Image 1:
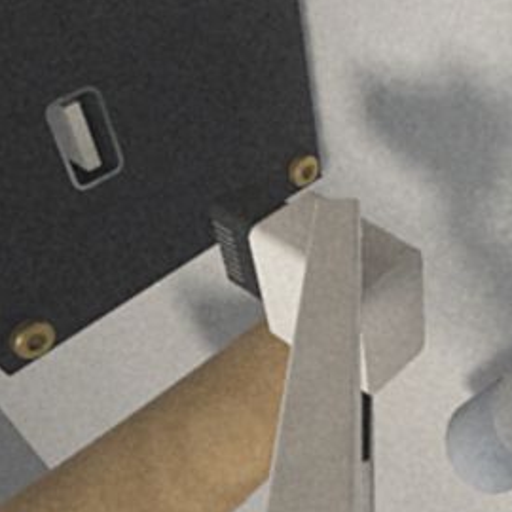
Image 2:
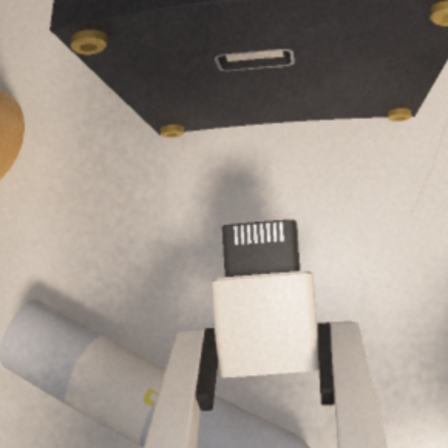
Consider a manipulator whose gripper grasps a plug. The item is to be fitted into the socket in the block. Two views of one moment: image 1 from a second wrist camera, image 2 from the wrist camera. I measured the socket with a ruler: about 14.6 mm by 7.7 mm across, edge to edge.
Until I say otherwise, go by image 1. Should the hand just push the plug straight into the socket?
Yes. It's lined up and straight, so guide it straight in.

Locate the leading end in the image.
(239, 231)

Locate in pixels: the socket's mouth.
(86, 139)

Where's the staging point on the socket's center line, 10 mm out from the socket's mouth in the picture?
(127, 163)

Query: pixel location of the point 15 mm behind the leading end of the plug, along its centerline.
(317, 278)

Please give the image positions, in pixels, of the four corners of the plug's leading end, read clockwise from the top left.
(206, 203), (250, 177), (267, 256), (228, 283)

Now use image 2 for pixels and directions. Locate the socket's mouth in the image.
(255, 60)

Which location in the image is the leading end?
(260, 223)

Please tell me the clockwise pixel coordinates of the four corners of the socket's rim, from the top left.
(216, 56), (289, 49), (291, 64), (222, 70)

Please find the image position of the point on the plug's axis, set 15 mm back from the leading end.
(265, 300)

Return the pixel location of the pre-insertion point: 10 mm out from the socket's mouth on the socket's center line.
(255, 104)

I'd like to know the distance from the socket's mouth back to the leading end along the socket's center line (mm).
35

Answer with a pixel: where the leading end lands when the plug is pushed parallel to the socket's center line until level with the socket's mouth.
(254, 60)

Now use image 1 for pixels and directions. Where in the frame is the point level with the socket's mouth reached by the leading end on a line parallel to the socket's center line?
(86, 139)

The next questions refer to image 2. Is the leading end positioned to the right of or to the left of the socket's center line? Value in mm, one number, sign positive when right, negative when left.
0

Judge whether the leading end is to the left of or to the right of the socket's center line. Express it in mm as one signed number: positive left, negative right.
0
